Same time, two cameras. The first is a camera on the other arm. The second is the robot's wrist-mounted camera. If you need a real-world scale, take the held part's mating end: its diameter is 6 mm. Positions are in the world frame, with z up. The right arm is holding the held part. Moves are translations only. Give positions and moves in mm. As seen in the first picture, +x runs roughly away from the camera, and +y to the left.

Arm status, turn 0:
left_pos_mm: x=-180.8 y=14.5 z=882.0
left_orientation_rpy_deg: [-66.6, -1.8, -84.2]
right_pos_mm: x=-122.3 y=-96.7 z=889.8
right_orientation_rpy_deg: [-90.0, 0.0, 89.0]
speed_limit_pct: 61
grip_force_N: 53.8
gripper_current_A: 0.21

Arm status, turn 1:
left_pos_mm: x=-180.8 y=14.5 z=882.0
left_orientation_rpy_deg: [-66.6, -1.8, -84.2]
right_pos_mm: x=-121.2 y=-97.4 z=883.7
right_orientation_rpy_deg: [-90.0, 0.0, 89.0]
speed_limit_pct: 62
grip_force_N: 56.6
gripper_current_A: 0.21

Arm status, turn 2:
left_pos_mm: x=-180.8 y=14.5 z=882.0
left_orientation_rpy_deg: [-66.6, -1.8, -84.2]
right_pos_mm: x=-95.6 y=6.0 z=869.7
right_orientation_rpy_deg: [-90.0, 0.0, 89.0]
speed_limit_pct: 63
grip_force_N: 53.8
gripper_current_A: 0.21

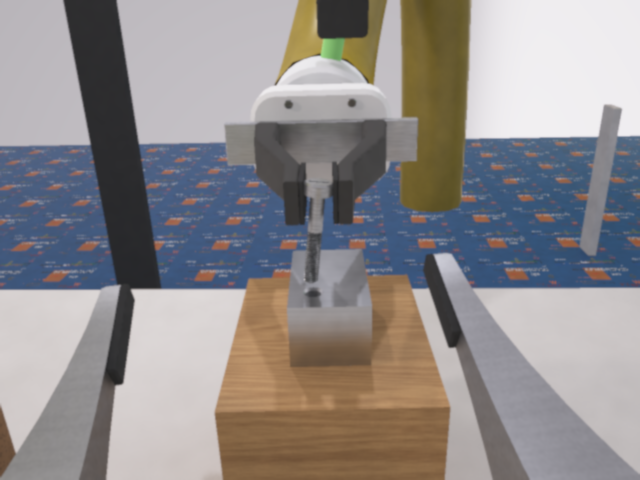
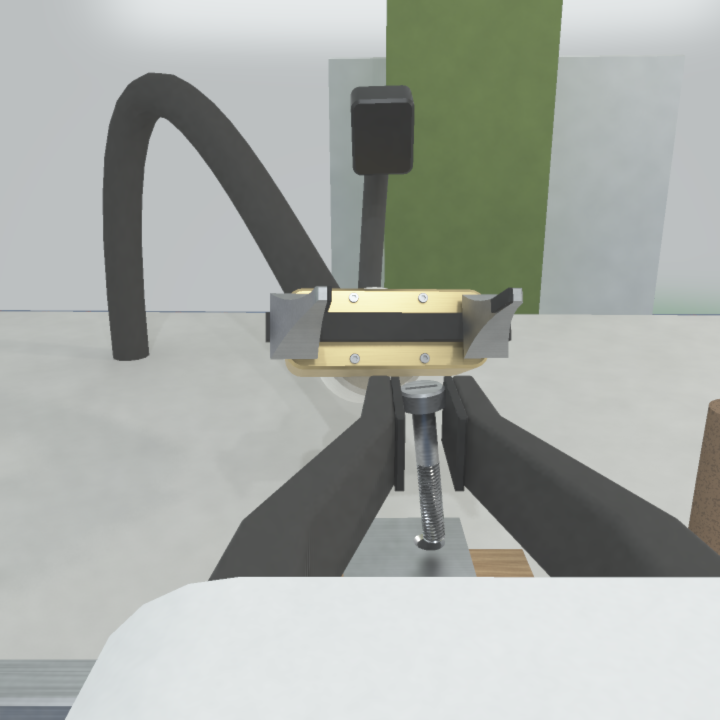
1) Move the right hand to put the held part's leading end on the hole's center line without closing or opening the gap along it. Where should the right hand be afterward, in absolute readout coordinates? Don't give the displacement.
x=-99.1 y=5.2 z=869.7
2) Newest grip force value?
53.8 N
